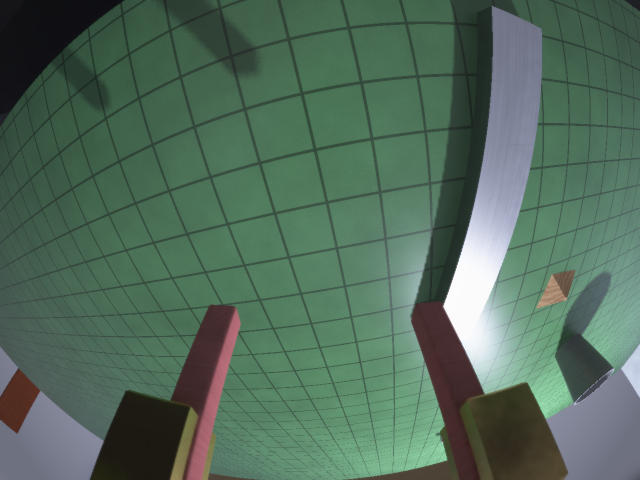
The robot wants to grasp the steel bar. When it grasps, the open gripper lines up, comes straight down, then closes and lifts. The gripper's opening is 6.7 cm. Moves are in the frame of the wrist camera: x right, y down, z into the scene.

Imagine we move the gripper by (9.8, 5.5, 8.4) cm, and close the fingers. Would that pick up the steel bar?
No.
